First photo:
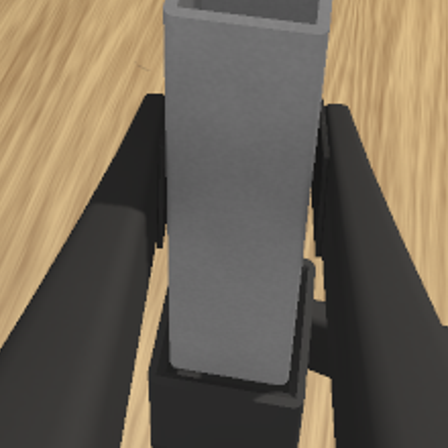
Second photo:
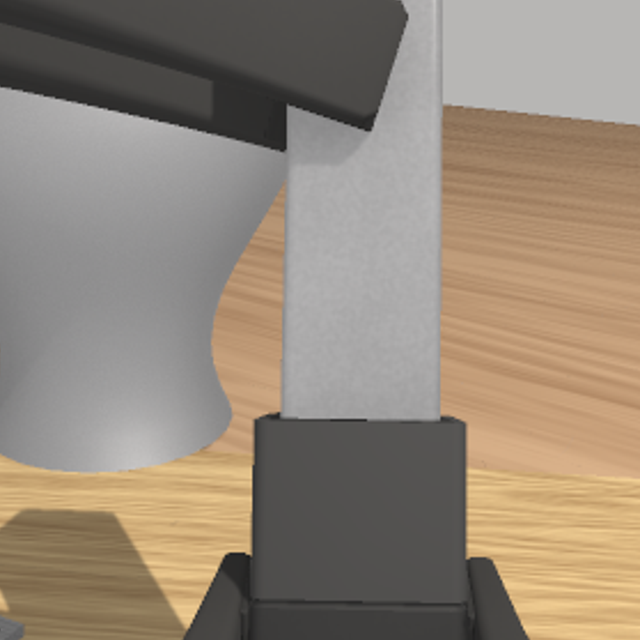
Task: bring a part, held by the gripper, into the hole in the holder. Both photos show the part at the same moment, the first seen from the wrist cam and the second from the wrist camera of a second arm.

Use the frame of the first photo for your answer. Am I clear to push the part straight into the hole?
Yes. It's lined up and straight, so slide it straight in.
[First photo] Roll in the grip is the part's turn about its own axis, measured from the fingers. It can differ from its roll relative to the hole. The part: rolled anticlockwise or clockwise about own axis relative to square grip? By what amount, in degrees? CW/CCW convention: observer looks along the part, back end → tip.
6 deg clockwise
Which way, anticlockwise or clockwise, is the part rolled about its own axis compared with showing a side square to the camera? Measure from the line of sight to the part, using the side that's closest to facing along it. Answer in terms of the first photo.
Clockwise
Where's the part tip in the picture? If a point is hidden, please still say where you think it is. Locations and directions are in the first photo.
[236, 317]
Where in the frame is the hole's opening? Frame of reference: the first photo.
[236, 317]
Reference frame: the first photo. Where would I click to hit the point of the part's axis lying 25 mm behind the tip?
[241, 230]
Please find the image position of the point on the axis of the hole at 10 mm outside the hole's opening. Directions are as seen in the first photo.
[237, 284]
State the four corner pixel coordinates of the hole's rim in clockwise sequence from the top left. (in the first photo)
[189, 254], [300, 271], [288, 389], [165, 368]
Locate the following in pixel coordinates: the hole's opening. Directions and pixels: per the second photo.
[360, 417]
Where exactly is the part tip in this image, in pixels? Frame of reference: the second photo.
[360, 416]
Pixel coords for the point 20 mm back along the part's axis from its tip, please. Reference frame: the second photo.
[362, 266]
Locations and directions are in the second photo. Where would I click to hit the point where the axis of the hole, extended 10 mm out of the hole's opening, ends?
[361, 342]
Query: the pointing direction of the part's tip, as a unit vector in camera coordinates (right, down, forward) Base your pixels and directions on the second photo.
[-0.02, 0.99, -0.10]
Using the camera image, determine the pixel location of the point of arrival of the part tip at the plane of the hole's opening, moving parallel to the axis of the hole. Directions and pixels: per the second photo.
[360, 417]
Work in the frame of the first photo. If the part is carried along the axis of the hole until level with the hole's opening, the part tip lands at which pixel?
[236, 317]
